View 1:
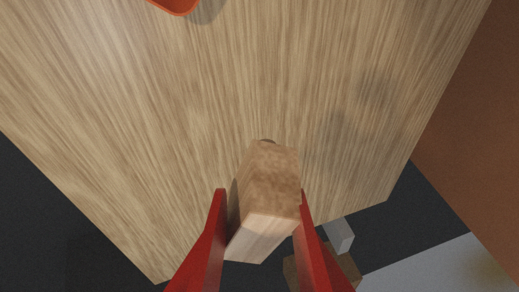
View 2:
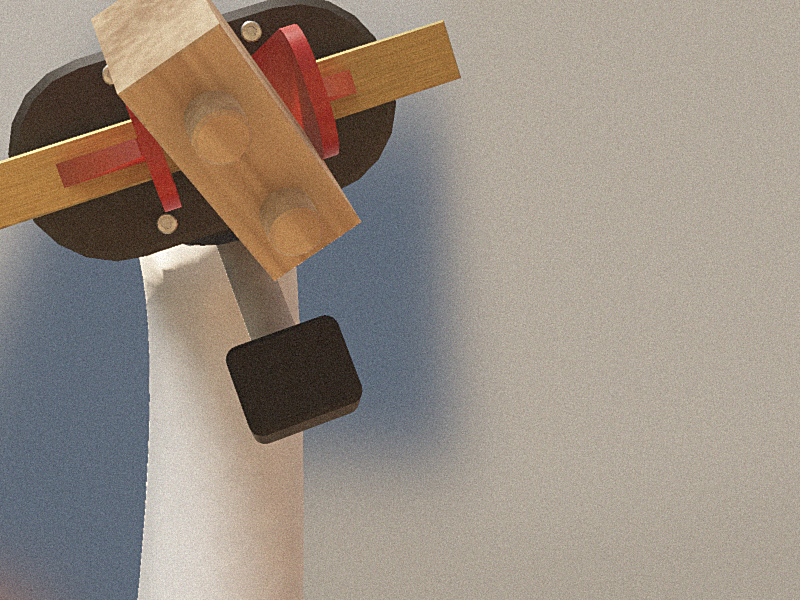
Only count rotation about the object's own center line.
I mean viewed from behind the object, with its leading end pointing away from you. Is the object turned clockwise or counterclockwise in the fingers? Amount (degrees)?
clockwise, 18°
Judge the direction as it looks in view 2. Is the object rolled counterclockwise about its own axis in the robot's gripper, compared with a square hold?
yes
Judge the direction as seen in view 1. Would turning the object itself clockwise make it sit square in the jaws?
no
